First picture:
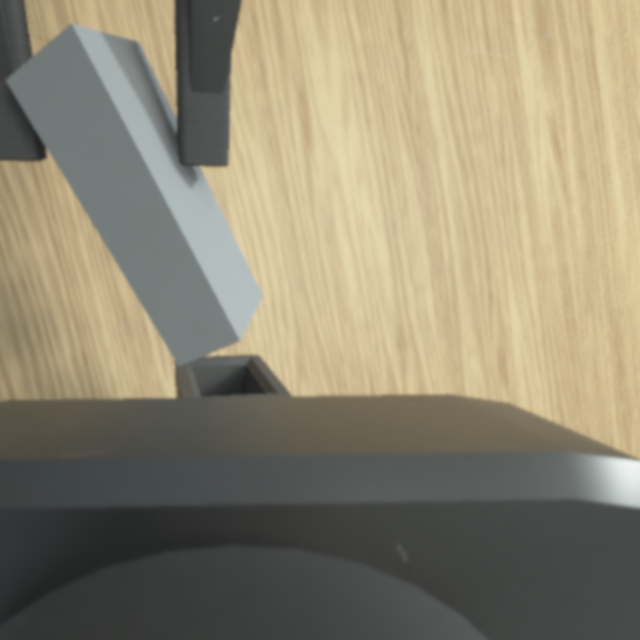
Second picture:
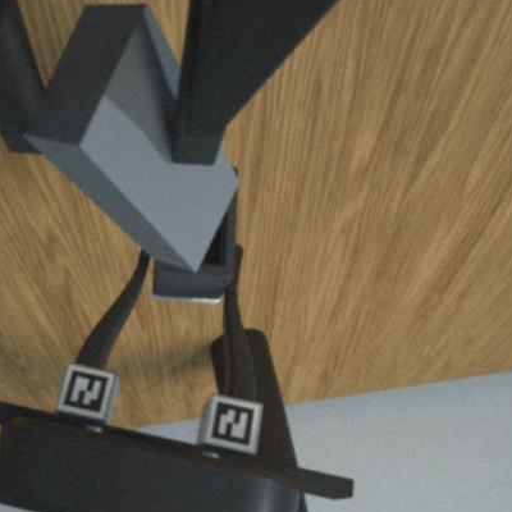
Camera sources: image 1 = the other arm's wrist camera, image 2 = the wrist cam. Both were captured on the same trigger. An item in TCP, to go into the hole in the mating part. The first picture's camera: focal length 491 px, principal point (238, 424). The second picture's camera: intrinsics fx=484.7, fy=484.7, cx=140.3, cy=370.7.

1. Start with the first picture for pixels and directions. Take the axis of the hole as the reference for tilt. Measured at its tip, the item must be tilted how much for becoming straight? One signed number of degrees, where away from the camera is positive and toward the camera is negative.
-3.3°
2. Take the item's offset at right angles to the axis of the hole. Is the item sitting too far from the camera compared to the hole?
No
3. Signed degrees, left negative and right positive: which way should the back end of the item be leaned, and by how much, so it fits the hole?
+28.0°
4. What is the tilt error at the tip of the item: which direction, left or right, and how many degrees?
Right, 28.0°
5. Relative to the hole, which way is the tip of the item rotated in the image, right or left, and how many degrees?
Right, 28.0 degrees
